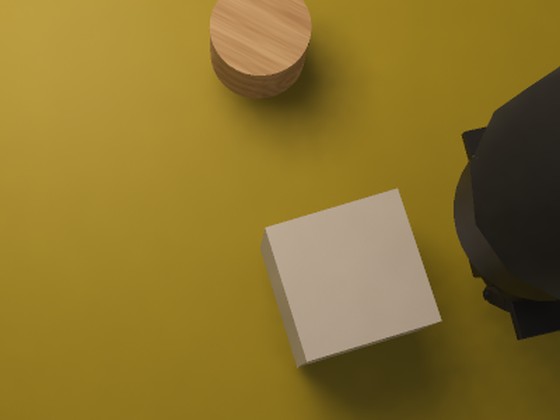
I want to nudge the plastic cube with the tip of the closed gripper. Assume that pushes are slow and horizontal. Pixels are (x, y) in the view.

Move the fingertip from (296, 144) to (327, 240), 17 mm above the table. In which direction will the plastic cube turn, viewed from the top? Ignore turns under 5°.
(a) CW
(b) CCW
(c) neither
c
